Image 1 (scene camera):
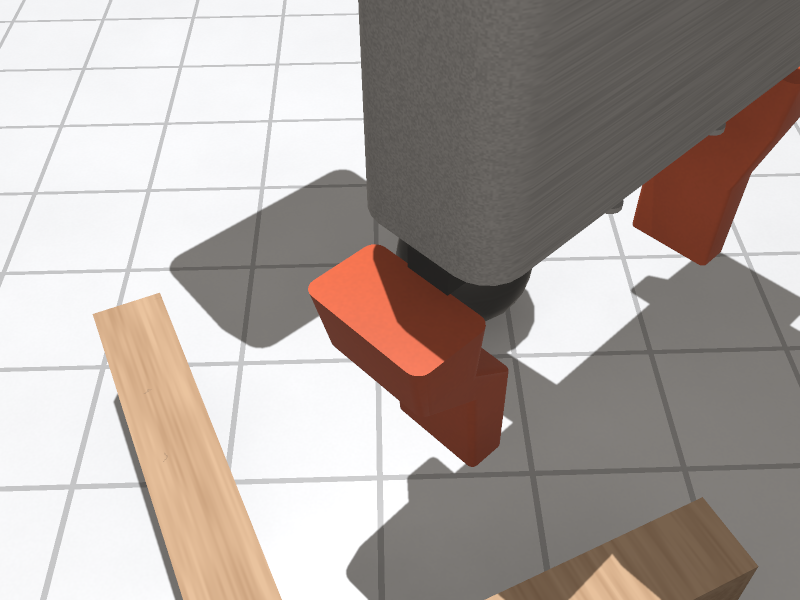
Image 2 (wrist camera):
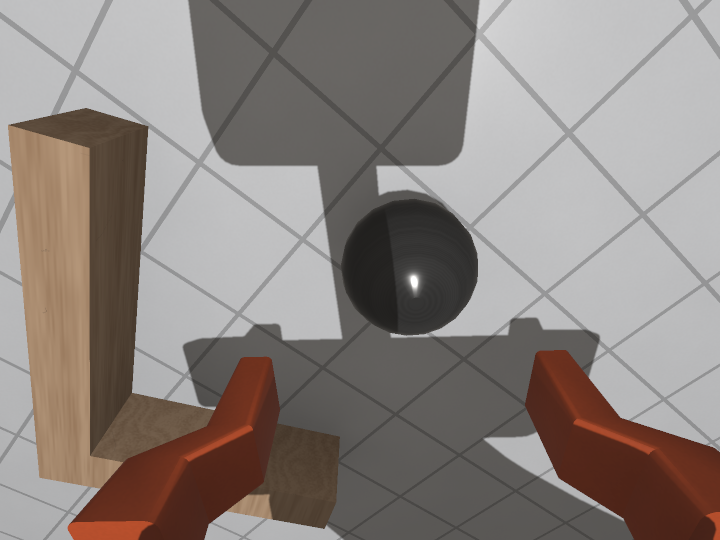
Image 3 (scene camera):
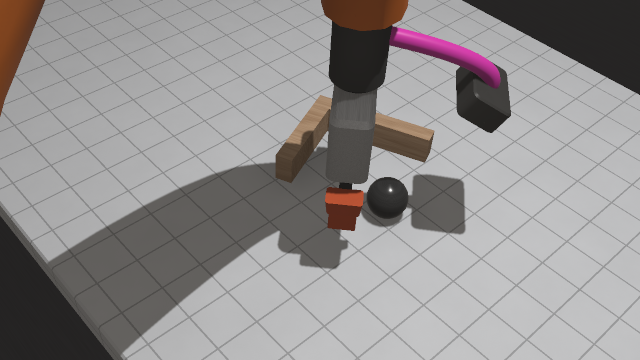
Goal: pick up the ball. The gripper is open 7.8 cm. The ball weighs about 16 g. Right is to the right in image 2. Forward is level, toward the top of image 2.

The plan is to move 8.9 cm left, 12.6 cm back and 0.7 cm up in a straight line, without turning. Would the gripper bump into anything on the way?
Yes
